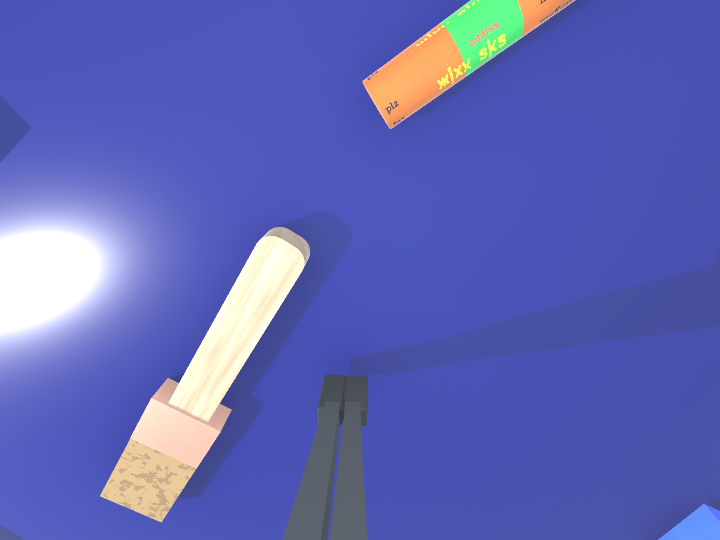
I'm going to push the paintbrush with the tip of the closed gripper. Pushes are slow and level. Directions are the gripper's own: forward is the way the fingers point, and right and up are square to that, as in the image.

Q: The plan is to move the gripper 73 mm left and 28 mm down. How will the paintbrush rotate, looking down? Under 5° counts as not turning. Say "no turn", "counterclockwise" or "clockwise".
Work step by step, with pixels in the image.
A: The push goes from (346, 382) to (183, 430).
In the image, it goes mostly left.
The center of mass is at (194, 403).
The push's line passes below the center of mass.
Pushing left, below the center of mass, turns it clockwise.
Answer: clockwise
